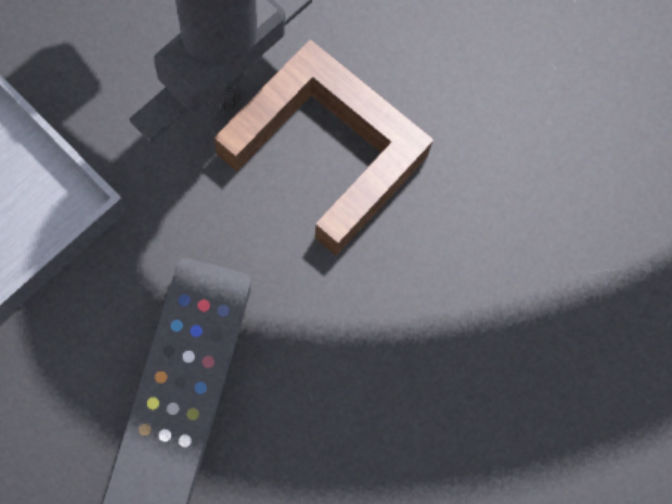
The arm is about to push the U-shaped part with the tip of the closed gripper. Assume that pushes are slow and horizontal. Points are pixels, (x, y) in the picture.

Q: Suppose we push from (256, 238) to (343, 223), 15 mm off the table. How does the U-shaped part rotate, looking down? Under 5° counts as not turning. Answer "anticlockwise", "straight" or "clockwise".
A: anticlockwise
